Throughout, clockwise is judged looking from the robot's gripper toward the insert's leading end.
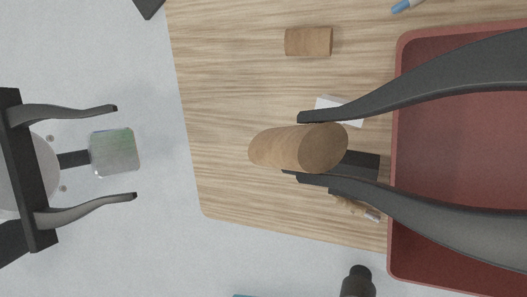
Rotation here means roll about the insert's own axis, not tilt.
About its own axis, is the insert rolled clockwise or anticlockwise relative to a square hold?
Anticlockwise
